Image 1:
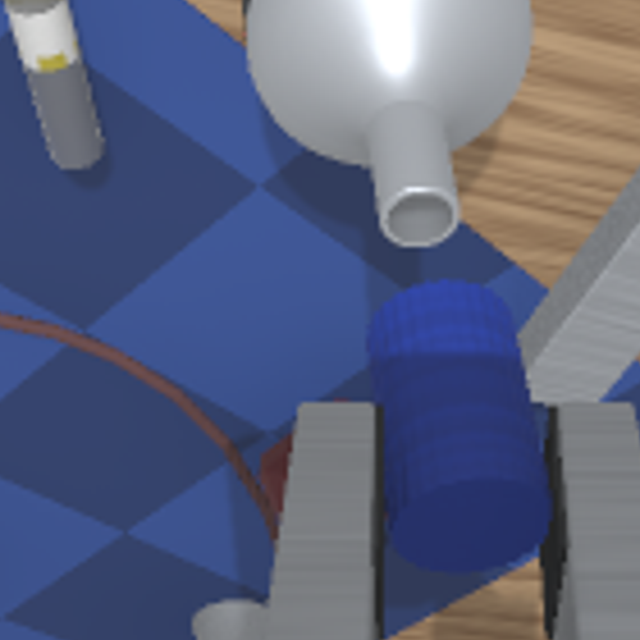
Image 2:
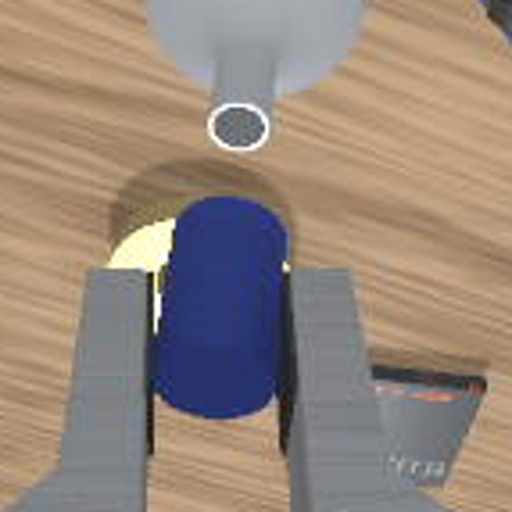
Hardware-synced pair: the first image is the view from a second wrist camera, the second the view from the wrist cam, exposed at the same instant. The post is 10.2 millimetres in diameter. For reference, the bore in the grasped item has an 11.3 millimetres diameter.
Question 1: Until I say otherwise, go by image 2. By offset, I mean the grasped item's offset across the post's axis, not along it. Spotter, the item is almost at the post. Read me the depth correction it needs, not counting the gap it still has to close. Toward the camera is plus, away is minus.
+2.7 mm

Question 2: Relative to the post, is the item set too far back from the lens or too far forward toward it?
Too far back from the lens, 2.7 mm.

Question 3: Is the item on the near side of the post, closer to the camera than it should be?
No
